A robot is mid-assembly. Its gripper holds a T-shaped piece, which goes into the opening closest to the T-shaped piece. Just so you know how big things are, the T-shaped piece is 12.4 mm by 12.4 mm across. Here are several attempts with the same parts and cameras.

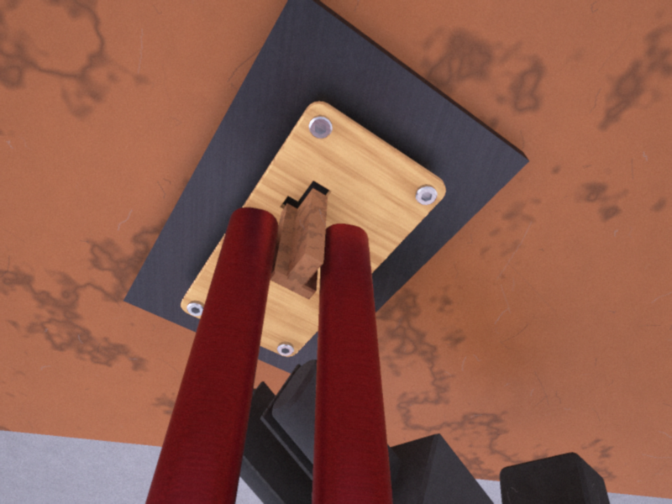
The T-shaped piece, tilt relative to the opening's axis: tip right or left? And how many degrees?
Right, 0.1 degrees

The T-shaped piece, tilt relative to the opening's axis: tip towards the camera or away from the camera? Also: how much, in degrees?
0.0 degrees

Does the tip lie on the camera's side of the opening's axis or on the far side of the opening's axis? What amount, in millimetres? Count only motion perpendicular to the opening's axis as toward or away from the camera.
Far side, 0.2 mm

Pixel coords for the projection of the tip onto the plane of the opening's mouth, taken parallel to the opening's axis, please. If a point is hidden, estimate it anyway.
(309, 202)

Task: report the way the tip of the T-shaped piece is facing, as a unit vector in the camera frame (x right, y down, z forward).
[0.02, -0.60, 0.80]

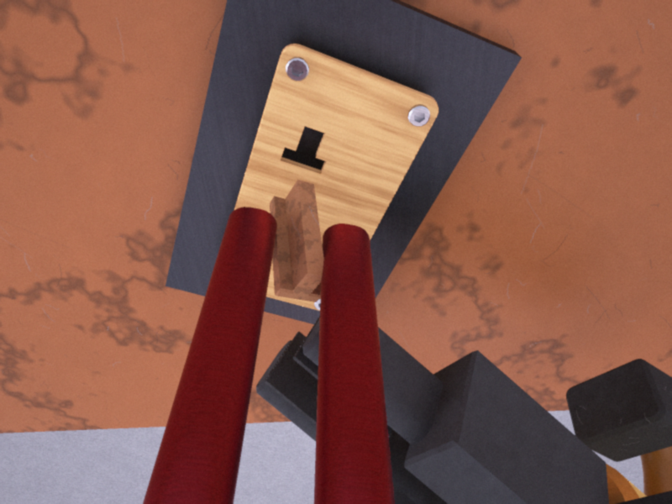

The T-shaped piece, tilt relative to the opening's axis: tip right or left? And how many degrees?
Left, 9.0 degrees

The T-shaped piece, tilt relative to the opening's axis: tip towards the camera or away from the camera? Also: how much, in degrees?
Towards, 15.1 degrees

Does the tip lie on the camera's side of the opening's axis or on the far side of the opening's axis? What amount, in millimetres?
Far side, 7.5 mm

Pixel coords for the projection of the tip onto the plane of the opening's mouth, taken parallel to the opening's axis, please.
(299, 169)

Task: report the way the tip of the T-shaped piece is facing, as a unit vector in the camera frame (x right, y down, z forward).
[-0.12, -0.81, 0.57]

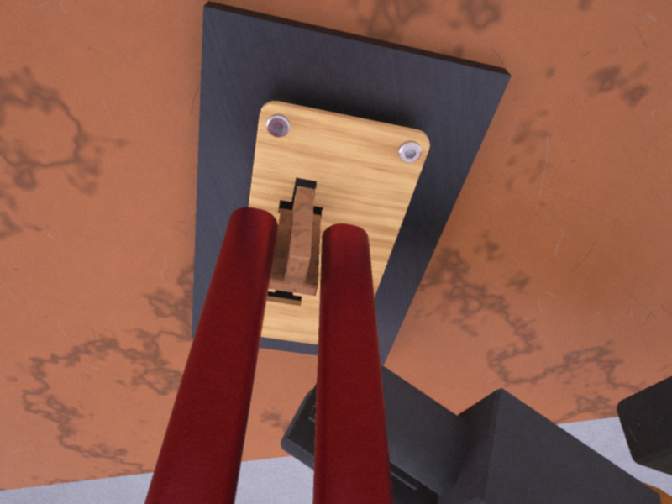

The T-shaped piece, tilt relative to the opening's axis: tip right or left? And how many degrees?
0.0 degrees

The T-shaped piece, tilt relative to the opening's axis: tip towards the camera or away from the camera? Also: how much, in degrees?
0.0 degrees

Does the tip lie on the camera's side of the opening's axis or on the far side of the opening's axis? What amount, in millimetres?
0.0 mm

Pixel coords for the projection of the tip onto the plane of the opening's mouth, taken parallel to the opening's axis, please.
(303, 198)

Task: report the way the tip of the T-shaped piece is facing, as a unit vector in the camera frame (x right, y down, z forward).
[0.00, -0.63, 0.78]

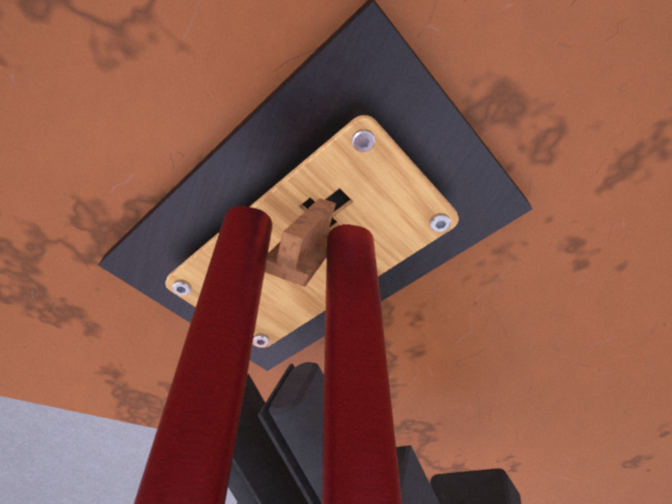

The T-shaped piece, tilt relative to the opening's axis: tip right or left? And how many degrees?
Right, 15.2 degrees

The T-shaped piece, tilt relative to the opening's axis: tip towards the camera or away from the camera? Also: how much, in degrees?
Away, 16.7 degrees

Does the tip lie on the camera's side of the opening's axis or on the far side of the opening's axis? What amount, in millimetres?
Far side, 1.7 mm

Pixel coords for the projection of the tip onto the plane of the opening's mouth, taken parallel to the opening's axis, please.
(323, 212)

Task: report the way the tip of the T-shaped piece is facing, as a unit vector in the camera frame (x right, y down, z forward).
[0.25, -0.36, 0.90]
